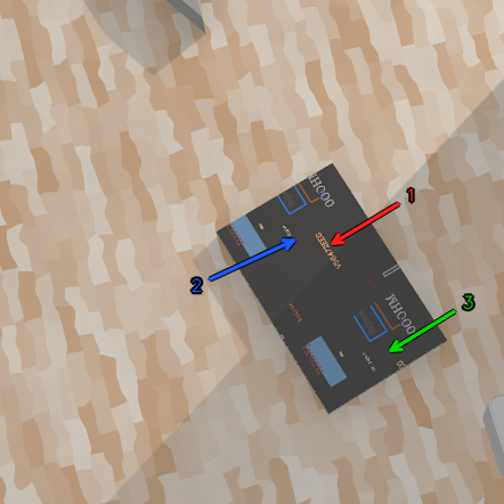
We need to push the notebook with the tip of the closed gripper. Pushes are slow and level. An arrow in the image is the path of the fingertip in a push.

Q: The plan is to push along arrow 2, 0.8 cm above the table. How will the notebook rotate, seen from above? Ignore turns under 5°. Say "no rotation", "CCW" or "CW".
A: CW
